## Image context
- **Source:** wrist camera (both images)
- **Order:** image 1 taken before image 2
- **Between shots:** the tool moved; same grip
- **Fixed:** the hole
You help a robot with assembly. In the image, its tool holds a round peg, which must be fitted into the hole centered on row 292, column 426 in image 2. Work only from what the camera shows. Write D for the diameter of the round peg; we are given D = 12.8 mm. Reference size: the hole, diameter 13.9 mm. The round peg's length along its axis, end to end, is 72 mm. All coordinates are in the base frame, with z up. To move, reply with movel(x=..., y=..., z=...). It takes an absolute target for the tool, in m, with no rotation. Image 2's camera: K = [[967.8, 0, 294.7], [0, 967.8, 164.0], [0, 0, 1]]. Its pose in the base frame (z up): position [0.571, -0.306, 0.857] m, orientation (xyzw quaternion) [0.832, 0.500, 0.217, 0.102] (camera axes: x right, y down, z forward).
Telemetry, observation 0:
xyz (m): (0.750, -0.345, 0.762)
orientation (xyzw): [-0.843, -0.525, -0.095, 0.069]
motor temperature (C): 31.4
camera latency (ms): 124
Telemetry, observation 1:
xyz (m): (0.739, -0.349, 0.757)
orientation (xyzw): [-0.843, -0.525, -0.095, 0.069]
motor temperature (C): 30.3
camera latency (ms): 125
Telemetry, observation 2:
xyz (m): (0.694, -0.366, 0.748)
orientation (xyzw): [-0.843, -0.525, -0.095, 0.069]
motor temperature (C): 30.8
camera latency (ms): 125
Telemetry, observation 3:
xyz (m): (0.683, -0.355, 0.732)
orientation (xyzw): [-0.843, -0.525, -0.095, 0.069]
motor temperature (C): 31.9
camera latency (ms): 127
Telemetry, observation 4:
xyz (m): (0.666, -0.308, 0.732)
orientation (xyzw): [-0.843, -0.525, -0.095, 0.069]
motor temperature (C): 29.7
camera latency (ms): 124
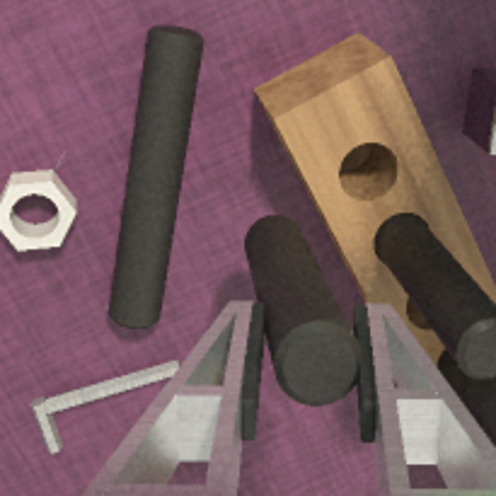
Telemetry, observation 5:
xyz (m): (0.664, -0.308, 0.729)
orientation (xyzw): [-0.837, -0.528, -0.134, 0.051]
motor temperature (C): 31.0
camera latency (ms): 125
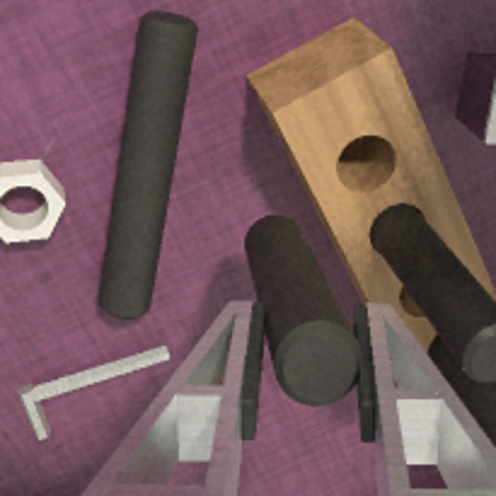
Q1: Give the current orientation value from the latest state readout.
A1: [-0.837, -0.528, -0.134, 0.051]

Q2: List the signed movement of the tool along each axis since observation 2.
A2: (-0.030, 0.058, -0.019)
